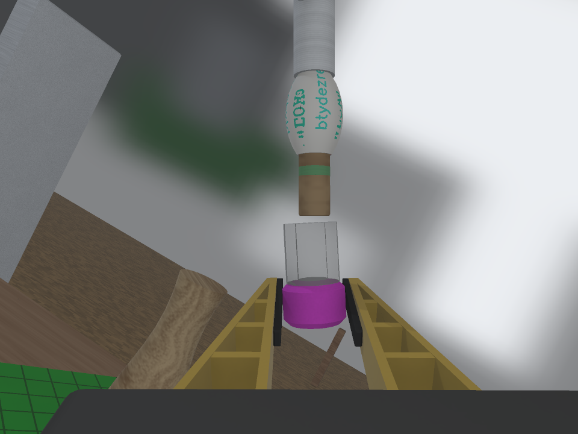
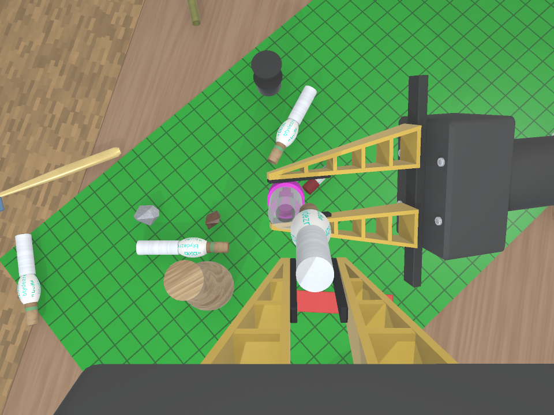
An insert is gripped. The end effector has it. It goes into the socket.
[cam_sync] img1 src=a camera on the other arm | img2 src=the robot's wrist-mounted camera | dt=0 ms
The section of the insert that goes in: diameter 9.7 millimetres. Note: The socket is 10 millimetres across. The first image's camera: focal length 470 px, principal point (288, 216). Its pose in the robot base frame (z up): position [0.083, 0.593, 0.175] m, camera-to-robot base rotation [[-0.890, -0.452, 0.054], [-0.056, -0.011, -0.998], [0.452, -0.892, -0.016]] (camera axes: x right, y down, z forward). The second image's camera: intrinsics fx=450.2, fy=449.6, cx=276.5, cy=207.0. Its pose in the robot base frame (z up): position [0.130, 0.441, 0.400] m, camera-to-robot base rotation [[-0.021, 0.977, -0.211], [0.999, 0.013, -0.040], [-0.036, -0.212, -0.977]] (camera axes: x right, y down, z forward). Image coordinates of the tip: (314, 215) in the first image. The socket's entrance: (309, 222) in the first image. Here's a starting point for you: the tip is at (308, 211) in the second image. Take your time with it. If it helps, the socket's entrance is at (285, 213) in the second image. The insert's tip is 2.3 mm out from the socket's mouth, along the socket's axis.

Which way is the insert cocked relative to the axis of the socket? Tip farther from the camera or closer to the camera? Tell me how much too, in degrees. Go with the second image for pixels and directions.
Farther, 3°
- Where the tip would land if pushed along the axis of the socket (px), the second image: (308, 210)
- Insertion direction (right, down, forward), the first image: [0.05, 1.00, 0.00]
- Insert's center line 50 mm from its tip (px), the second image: (312, 245)
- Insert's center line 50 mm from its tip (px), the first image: (314, 54)

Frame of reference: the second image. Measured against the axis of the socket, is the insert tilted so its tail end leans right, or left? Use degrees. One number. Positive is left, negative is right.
1

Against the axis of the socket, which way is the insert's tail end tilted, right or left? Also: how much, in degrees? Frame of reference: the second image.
Left, 1°
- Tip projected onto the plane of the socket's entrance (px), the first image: (314, 223)
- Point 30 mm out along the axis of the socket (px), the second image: (284, 234)

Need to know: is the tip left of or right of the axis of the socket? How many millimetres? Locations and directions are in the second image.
Right, 12 mm

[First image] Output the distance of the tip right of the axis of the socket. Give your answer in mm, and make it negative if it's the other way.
2
